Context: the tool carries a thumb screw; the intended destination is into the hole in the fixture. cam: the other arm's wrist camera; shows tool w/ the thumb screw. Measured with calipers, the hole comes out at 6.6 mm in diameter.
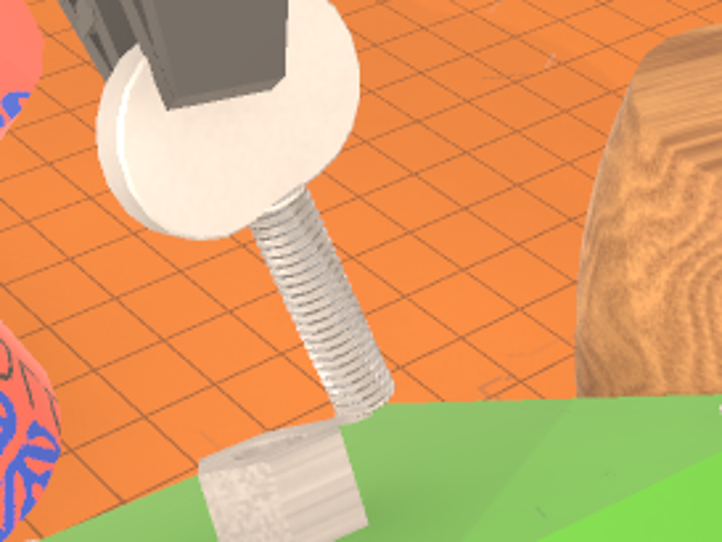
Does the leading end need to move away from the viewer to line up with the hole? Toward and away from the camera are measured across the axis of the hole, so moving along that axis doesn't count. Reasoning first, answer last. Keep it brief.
Leading end at (365, 398), hole at (268, 446)
Gap along the axis ≈ 1.1 mm
Pushed straight in, it lands at (368, 410)
Its miss has a component of 5.0 px away from the viewer
Scale that way ≈ 1.95 px/mm
Offset = 5.0 / 1.95 = 2.6 mm
Answer: no
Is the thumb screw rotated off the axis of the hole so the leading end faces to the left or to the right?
right
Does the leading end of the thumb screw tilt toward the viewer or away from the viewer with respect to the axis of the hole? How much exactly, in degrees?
away, 19 degrees
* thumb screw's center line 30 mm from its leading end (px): (230, 102)
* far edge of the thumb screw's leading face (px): (358, 384)
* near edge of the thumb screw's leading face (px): (372, 412)
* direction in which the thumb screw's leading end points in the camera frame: [0.41, 0.80, 0.44]
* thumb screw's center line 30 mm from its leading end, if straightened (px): (265, 71)
